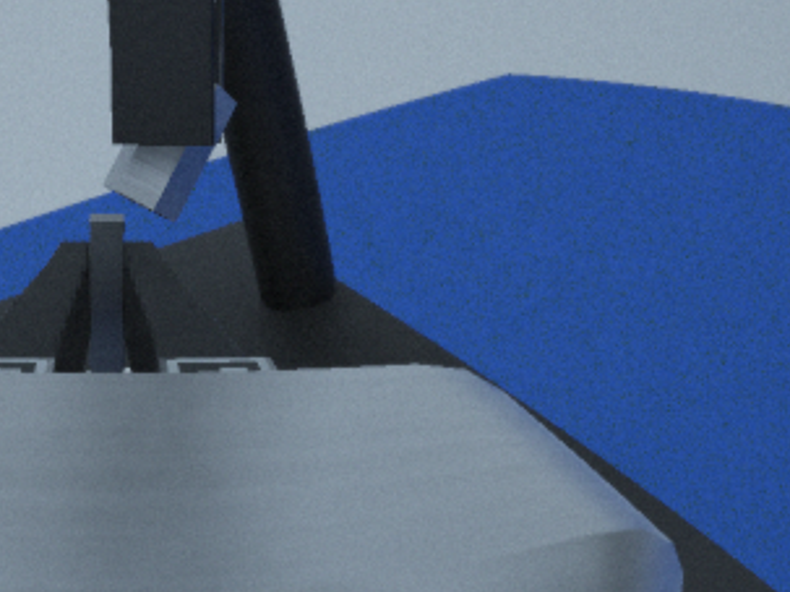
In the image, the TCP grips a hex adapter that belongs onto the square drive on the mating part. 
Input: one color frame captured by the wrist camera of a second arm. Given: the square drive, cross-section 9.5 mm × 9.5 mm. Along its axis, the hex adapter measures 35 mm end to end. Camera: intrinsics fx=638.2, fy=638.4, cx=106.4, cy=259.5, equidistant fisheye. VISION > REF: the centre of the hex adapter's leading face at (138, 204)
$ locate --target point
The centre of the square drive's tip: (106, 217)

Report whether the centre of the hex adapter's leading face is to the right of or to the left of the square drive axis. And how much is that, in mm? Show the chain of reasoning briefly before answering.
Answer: Leading end at (138, 204), square drive at (106, 217)
Gap along the axis ≈ 5.8 mm
Pushed straight on, it lands at (138, 226)
Its miss has a component of 31.1 px to the right
Scale that way ≈ 3.74 px/mm
Offset = 31.1 / 3.74 = 8.3 mm
Final answer: Right, 8.3 mm

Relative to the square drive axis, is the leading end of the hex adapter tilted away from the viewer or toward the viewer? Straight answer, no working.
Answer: Toward

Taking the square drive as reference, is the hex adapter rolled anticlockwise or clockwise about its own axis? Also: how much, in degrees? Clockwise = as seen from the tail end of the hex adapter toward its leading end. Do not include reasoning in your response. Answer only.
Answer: Clockwise, 14 degrees

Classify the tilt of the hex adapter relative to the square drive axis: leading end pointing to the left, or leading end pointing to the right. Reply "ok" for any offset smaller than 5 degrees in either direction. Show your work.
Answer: Leading end at (138, 204)
10 mm back along its center line: (156, 169)
If it were straight, that would be at (138, 165)
The difference has a component of 17.8 px to the right
At about 3.91 px/mm, that's 17.8 / 3.91 = 4.6 mm
Its tail end leans asin(4.6 / 10) = 27° that way, so its leading end points to the left
Final answer: Left
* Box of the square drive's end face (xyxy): [89, 213, 124, 221]
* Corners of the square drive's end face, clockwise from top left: (90, 213), (123, 213), (124, 221), (89, 221)
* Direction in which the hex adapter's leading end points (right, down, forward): [-0.46, 0.88, 0.09]
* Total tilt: 29 degrees
